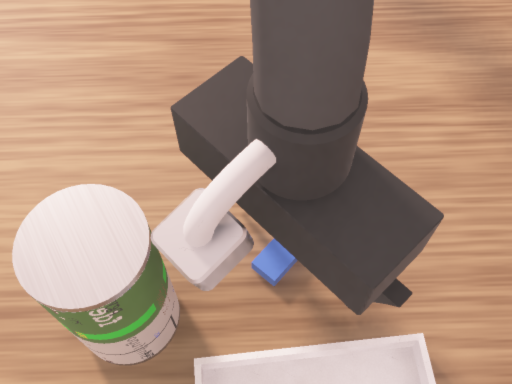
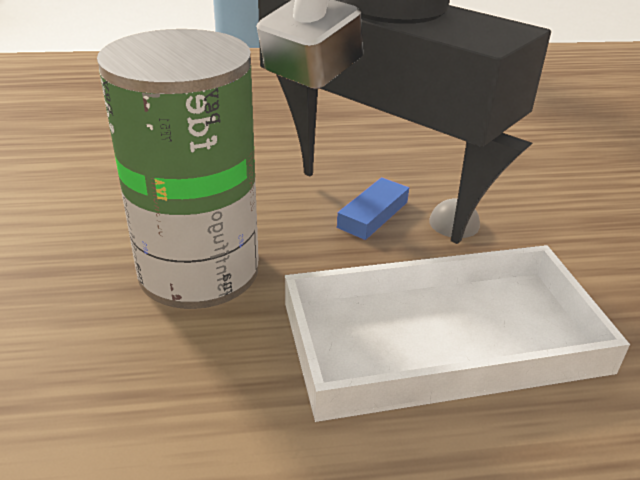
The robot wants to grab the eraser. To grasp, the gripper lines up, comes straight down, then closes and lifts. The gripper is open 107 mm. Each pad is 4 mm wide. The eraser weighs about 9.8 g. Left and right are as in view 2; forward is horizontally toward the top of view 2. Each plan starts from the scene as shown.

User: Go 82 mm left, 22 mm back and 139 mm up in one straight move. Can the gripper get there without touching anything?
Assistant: Yes.

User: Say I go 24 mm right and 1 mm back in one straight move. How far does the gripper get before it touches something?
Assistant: All the way

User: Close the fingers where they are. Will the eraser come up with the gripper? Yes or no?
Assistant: Yes
